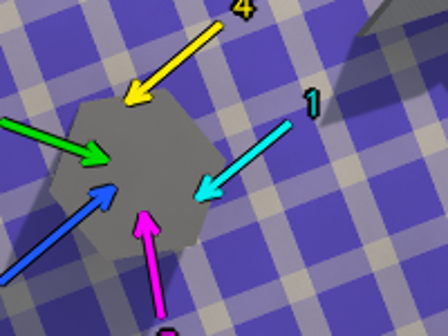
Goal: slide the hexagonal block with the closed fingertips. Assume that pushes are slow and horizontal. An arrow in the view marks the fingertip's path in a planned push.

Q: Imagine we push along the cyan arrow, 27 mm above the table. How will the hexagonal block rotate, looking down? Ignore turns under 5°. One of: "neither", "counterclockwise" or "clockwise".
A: clockwise
